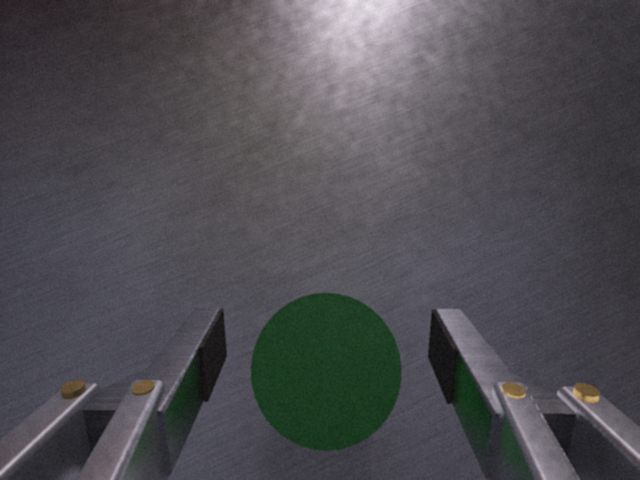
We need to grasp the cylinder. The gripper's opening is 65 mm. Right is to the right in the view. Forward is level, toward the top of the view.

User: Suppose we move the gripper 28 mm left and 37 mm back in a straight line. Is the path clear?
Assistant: Yes
